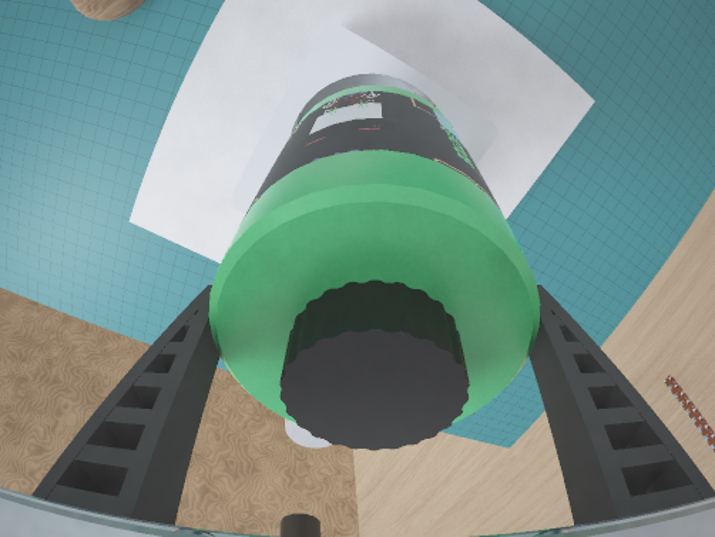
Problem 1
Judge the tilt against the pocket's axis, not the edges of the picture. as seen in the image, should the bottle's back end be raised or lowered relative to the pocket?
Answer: it should be raised.
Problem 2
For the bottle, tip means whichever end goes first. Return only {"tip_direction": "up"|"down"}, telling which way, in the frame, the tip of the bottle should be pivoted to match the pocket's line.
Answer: {"tip_direction": "down"}
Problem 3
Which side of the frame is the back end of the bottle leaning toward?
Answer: Left
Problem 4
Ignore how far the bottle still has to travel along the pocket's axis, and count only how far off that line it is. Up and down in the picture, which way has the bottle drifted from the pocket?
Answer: Down
